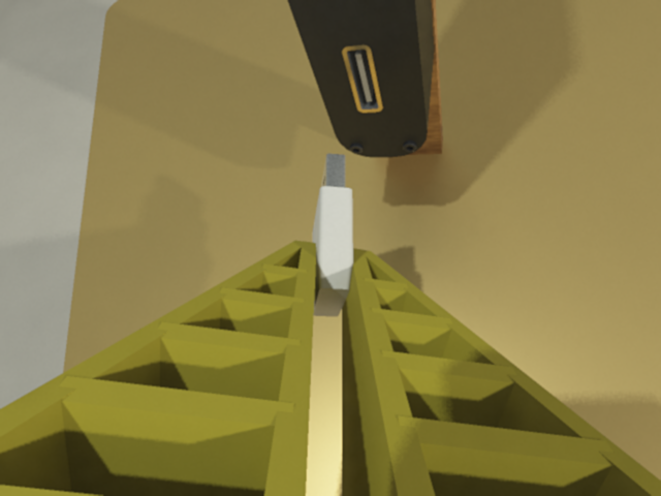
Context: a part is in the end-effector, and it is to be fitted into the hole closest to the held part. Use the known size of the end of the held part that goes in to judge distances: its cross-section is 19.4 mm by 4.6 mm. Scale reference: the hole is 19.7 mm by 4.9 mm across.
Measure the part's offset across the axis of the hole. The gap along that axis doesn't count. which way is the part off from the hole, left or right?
left
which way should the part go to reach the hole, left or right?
right
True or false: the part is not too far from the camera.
False
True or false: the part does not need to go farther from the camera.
True
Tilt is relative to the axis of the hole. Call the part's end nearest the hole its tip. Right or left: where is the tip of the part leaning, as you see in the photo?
left
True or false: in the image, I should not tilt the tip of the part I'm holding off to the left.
True
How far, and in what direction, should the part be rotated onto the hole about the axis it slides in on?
21 degrees counterclockwise
